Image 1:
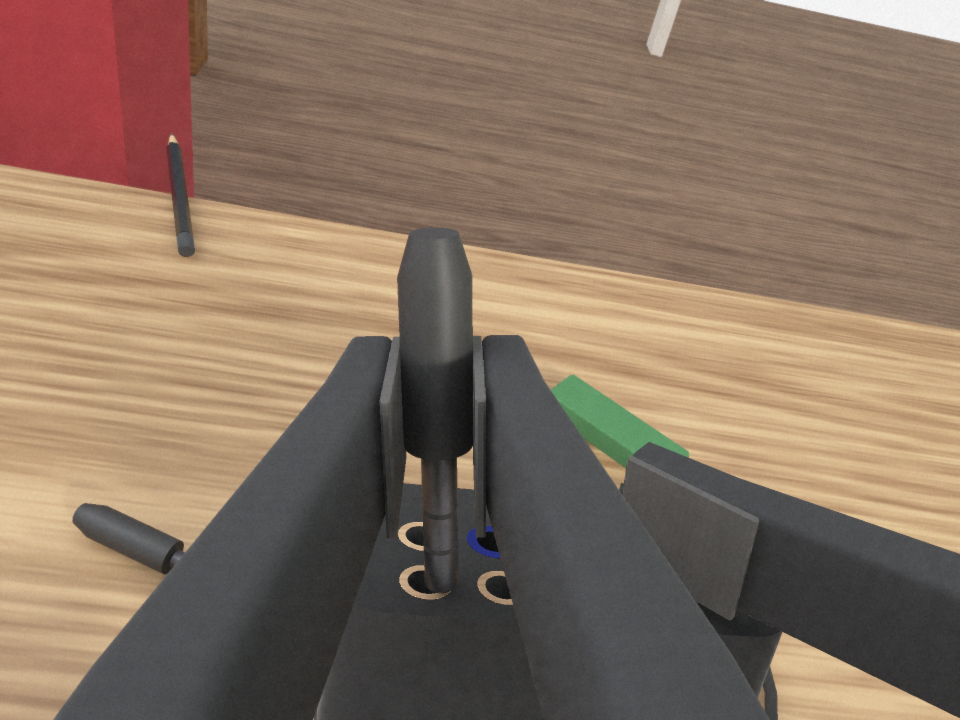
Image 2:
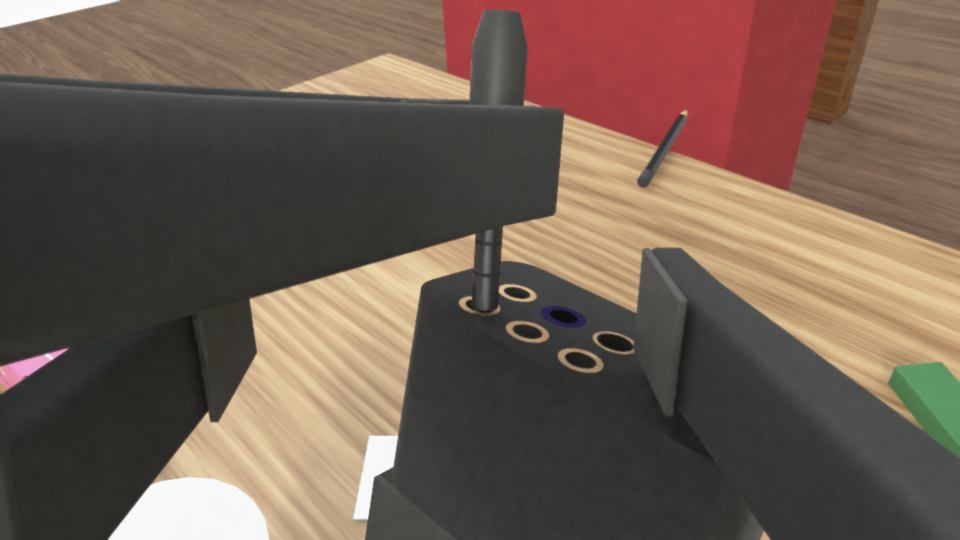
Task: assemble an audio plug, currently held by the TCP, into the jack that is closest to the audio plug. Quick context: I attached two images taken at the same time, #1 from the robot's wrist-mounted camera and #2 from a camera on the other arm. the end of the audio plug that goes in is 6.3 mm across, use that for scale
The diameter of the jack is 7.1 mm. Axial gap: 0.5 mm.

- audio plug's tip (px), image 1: [441, 585]
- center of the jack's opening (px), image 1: [426, 582]
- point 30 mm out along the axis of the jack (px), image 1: [450, 442]
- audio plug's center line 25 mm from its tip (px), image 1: [439, 468]
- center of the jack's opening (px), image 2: [479, 305]
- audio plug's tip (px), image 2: [484, 309]
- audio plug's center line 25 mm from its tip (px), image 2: [490, 206]
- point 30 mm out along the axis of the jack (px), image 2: [502, 187]
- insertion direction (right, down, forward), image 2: [-0.17, 0.91, 0.38]
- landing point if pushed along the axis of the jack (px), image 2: [484, 311]
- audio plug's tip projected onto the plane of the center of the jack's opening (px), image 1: [441, 588]
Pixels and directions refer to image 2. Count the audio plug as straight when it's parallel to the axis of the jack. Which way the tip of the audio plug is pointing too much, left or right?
It points too much to the right.
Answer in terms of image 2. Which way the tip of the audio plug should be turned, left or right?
It should be turned to the left.
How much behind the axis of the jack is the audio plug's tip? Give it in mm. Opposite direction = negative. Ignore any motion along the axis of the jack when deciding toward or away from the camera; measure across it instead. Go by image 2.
-2.9
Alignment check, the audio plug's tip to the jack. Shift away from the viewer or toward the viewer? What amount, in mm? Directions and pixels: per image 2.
2.9 mm away
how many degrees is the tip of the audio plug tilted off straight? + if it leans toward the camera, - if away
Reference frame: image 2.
+6°
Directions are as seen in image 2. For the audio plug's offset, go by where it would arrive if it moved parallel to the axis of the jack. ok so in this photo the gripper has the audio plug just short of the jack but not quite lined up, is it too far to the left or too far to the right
too far to the right
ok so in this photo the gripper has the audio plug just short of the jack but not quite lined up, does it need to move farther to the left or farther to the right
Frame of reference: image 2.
farther to the left
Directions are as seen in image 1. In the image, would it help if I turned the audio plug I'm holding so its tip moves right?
No
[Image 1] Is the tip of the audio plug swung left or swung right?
It's swung right.
